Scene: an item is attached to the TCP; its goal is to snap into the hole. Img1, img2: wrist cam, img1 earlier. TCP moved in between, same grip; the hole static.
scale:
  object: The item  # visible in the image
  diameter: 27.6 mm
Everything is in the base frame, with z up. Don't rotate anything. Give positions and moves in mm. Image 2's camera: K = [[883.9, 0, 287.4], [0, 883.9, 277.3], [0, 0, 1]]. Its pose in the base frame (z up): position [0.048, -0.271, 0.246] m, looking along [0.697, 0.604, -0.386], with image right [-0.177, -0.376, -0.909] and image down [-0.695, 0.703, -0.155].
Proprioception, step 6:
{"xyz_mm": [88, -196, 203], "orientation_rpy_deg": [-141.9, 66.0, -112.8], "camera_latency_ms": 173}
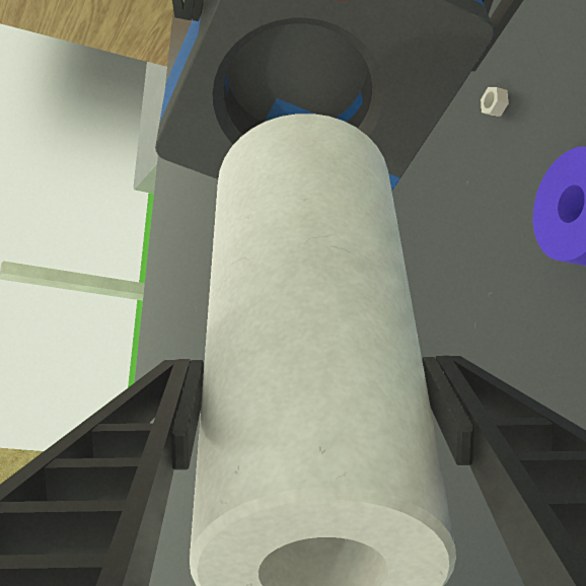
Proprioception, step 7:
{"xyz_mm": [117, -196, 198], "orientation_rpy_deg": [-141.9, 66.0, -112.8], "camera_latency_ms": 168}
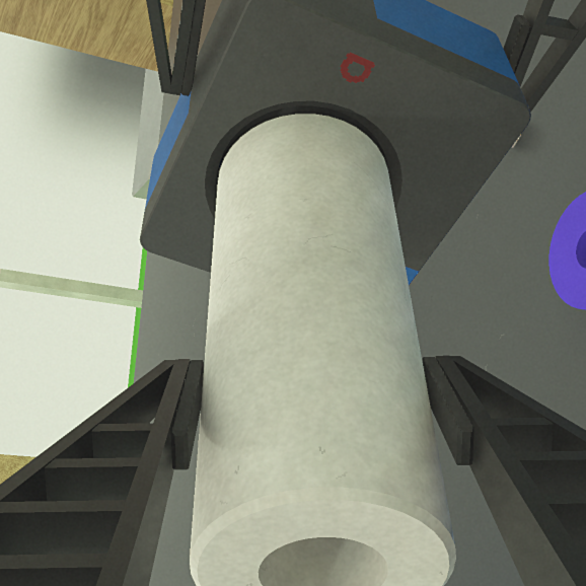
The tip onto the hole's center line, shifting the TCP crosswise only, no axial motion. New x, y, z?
[117, -196, 198]

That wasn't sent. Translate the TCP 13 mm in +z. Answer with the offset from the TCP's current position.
[0, 0, 13]
